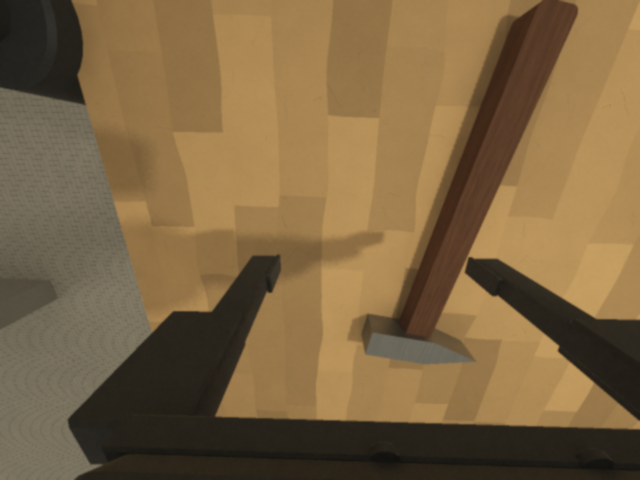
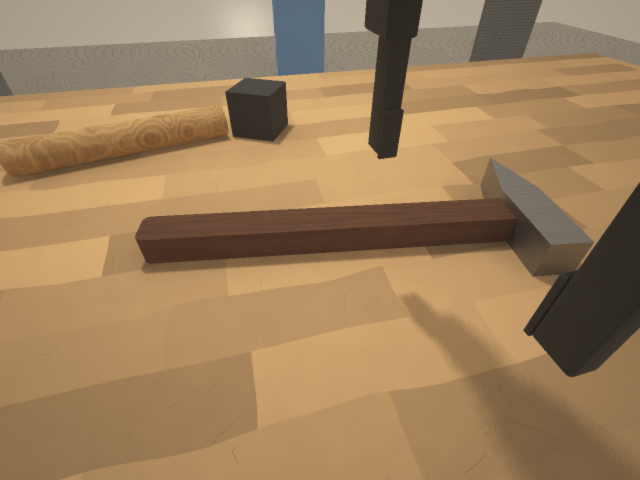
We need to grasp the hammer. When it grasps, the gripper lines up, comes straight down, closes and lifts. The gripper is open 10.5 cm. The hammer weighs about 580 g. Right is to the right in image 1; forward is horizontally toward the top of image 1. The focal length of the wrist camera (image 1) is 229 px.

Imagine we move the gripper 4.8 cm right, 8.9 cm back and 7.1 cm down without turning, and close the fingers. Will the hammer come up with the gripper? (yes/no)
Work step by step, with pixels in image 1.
Open fingertips: [347, 311] and [454, 313]
Their height above the table: 0.9 cm
Way in: clear.
The fingers overlap it by 1.2 cm from their tips.
Width at the pads: 2.4 cm
Once gripped, the pads press on it head-on.
Weight: about 580 g
Center of mass: [414, 325], 1.3 cm horizontally from the middle of where it's gripped
The pads can hold that.
Answer: yes
